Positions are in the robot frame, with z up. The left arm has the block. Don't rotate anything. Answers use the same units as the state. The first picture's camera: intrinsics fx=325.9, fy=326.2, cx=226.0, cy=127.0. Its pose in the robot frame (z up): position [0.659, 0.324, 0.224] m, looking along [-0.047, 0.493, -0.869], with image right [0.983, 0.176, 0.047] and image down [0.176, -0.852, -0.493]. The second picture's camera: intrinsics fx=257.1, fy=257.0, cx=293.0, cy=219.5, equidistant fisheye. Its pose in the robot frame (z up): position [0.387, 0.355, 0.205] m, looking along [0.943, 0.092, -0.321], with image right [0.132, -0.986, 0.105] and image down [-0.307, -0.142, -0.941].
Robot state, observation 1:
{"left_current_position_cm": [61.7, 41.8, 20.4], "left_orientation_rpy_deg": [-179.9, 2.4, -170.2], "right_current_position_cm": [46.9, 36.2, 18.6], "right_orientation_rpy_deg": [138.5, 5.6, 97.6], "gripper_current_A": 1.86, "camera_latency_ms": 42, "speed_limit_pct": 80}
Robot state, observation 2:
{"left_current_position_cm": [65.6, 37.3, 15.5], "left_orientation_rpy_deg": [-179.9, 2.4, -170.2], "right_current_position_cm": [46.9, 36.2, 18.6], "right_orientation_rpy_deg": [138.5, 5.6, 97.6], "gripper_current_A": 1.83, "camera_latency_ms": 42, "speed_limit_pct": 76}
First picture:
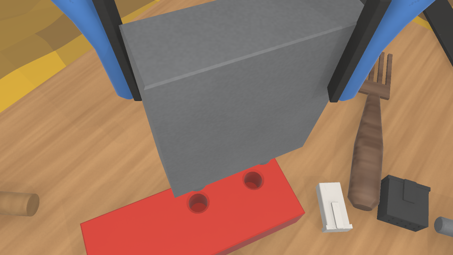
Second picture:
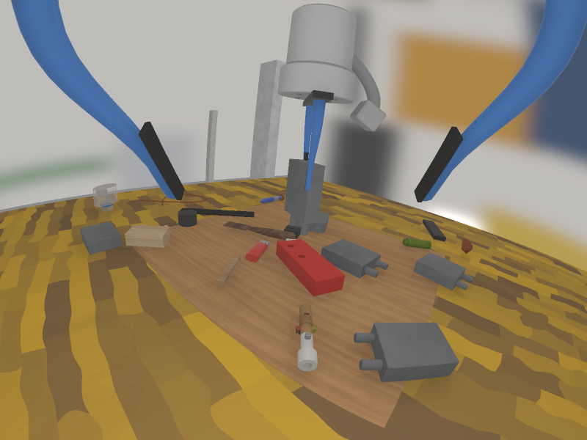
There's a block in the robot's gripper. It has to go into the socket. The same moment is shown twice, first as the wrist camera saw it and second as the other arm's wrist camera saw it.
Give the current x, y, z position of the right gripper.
[46.9, 36.2, 18.6]

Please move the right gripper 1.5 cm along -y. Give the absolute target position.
[46.9, 34.7, 18.6]

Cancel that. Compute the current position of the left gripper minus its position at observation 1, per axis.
[3.9, -4.5, -4.9]

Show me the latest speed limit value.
76%
